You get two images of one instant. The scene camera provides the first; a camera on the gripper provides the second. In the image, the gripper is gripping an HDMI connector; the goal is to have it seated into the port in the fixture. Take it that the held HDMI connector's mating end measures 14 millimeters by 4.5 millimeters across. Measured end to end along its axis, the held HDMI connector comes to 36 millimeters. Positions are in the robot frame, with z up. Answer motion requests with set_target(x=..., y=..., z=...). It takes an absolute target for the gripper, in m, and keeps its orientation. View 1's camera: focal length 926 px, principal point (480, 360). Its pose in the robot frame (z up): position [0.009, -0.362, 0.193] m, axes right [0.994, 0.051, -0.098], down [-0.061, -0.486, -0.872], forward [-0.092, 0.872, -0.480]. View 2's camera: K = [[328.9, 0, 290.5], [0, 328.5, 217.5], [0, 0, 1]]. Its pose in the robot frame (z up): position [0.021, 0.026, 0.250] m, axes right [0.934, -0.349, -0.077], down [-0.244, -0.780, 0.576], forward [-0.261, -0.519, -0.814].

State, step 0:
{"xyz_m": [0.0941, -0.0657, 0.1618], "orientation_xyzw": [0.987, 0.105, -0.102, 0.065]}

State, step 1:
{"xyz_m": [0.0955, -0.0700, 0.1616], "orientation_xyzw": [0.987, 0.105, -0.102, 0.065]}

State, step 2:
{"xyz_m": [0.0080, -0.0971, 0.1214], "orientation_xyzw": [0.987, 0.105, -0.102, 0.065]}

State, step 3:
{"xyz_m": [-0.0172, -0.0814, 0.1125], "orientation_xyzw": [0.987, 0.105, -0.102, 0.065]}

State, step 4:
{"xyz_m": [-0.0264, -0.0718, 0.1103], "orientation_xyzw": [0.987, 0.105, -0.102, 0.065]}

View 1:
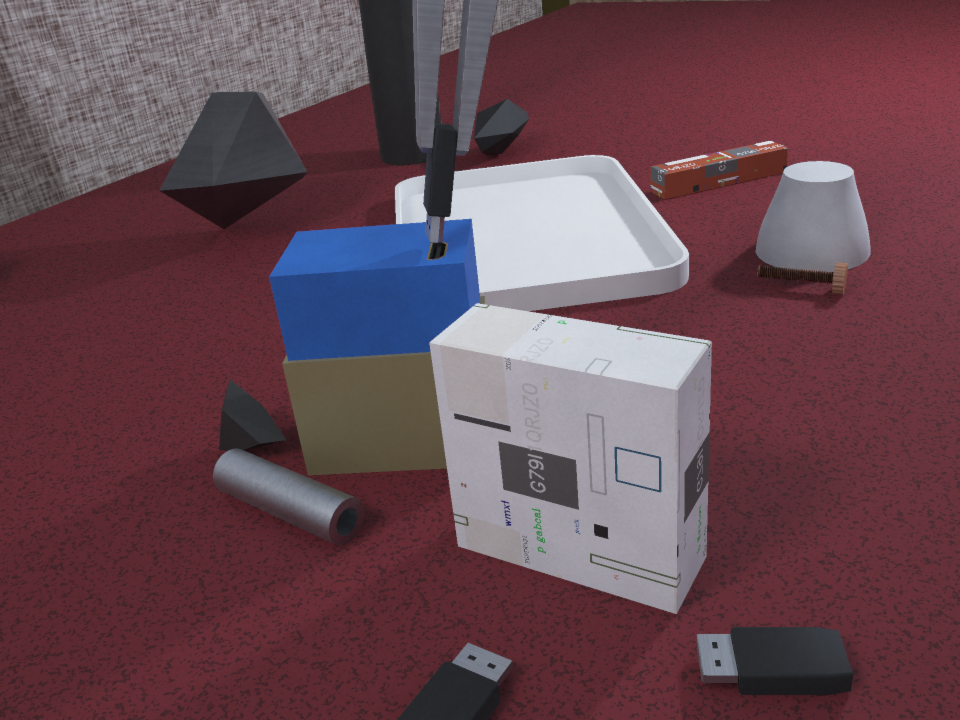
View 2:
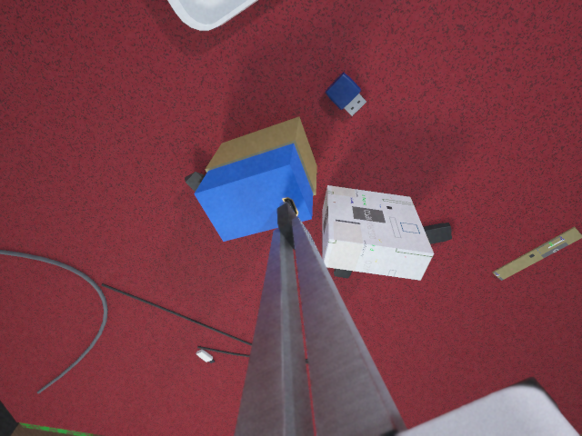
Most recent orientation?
[0.987, 0.105, -0.102, 0.065]
